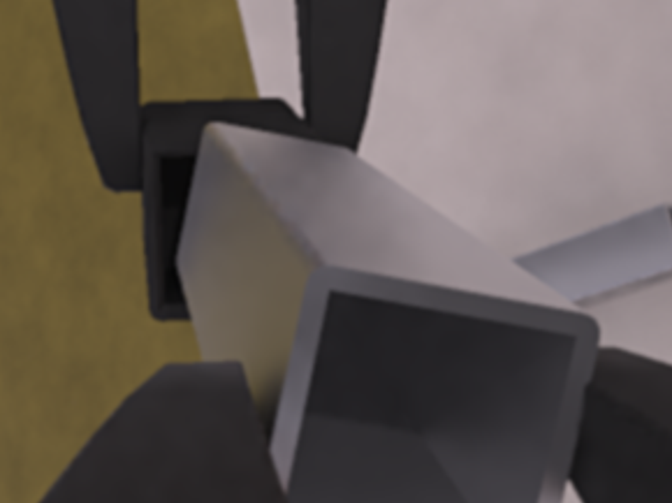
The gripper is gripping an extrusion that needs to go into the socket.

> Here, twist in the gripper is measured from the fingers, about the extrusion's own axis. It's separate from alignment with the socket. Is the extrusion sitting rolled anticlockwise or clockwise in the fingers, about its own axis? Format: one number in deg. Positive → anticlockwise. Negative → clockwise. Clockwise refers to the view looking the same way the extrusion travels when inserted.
-13
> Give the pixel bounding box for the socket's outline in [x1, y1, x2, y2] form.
[159, 152, 314, 306]
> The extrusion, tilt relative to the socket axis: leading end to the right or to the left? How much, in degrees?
Left, 1°
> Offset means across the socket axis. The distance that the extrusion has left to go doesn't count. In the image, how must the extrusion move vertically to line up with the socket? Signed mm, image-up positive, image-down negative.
-3.8 mm
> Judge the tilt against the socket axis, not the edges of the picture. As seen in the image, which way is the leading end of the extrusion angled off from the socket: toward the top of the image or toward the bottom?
bottom
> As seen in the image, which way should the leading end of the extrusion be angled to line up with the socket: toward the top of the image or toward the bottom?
top
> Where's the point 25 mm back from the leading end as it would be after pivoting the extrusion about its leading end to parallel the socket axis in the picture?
[289, 256]
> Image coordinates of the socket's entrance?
[237, 229]
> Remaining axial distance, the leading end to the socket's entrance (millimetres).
Hard to tell from nearly end-on: probably 0 to 10 mm. A look from the side would help.
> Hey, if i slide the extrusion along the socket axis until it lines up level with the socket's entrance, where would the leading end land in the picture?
[261, 202]
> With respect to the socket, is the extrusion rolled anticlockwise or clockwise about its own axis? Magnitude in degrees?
Clockwise, 13°
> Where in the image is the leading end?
[265, 210]
